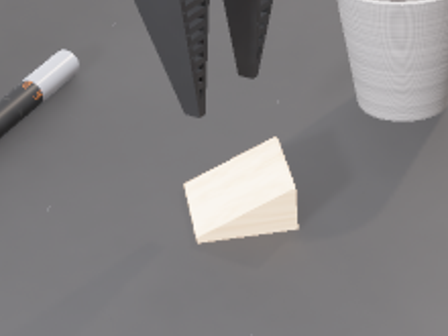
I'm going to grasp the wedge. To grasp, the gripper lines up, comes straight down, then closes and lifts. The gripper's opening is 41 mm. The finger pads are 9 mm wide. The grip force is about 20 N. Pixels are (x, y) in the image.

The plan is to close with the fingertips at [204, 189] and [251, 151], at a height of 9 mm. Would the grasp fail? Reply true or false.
true
